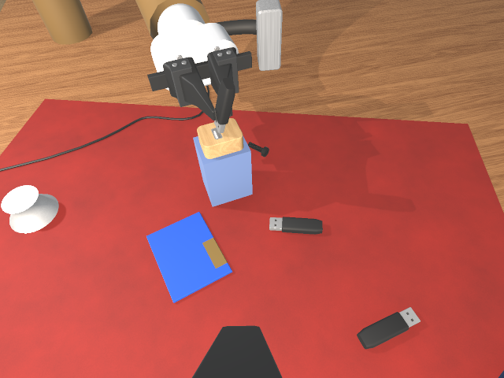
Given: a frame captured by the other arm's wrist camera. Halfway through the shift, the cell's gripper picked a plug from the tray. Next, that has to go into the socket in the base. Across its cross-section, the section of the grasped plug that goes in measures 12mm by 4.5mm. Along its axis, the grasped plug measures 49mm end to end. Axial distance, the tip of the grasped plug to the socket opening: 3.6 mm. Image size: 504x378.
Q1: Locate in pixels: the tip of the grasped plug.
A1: (218, 127)
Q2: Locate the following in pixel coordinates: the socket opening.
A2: (216, 133)
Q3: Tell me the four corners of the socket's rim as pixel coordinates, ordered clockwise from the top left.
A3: (212, 129), (217, 128), (221, 137), (216, 138)
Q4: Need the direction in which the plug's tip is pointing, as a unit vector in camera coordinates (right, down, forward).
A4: [-0.22, 0.48, 0.85]
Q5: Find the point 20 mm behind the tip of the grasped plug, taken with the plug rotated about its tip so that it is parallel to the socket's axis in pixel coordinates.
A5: (216, 109)
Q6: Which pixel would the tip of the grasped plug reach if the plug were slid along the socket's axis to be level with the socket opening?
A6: (219, 131)
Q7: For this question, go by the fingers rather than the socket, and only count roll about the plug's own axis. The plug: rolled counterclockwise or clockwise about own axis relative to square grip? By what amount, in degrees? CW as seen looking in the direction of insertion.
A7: 3° counterclockwise
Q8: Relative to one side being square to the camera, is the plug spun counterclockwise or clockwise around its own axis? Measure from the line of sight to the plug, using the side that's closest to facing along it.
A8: counterclockwise
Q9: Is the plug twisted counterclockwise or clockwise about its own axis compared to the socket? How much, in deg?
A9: 4° counterclockwise
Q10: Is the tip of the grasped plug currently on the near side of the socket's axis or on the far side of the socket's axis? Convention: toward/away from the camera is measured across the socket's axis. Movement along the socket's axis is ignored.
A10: far side
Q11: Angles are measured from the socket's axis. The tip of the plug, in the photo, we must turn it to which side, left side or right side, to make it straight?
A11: right
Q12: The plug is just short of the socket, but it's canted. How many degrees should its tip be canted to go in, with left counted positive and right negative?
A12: -13°
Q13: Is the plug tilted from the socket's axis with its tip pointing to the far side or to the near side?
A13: far side
